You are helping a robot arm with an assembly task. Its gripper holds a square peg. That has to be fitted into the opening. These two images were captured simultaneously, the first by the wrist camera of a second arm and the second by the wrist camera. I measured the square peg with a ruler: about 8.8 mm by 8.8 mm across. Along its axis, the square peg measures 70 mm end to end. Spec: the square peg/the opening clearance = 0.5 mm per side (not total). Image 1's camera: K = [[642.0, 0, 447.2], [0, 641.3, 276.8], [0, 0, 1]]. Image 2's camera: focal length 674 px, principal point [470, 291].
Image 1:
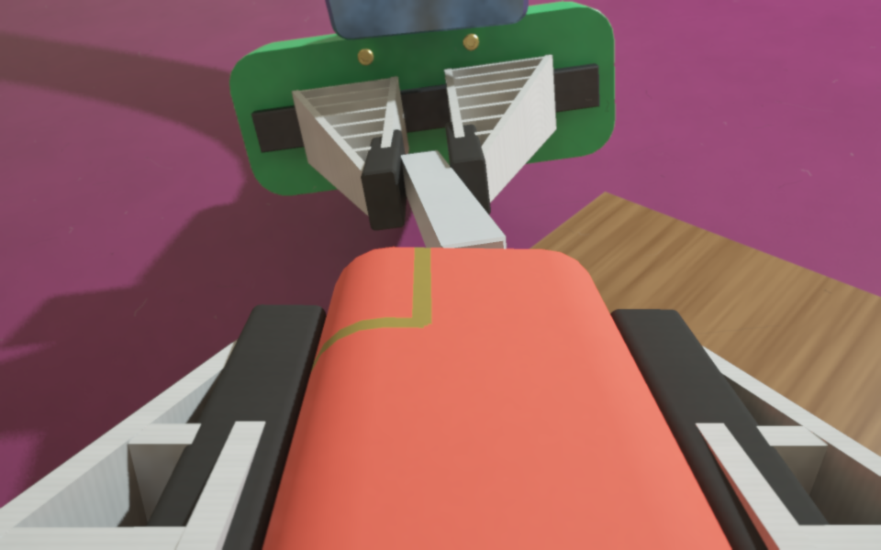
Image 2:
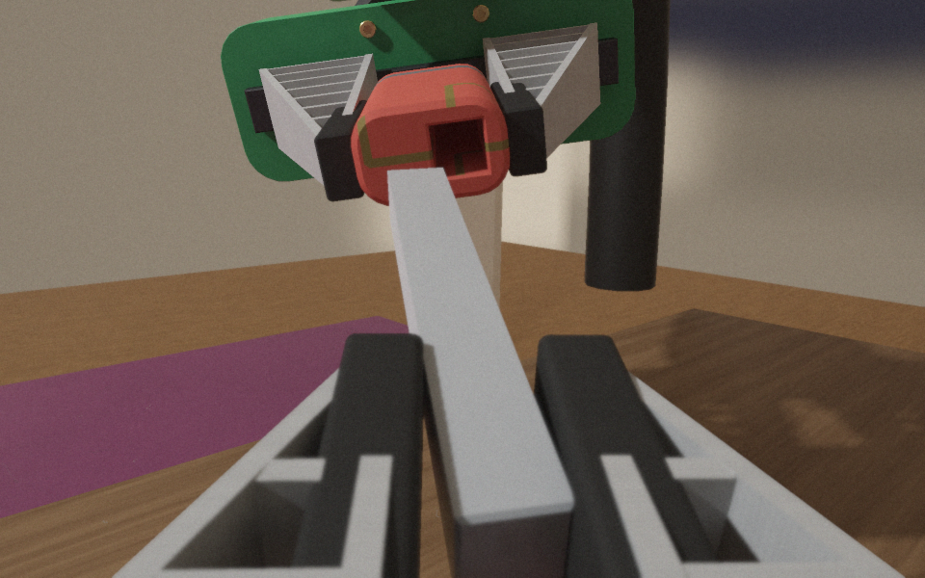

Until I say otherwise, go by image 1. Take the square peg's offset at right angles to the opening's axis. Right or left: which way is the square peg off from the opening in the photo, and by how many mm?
Right, 7.6 mm
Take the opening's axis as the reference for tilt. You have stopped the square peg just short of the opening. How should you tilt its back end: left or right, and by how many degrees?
Right, 7°
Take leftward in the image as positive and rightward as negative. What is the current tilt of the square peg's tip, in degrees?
-7°
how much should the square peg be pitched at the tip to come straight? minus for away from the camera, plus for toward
-5°
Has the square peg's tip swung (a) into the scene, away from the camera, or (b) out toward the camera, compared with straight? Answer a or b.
b
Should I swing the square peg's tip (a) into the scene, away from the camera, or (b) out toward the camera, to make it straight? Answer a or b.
a
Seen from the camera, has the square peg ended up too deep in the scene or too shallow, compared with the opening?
Too deep
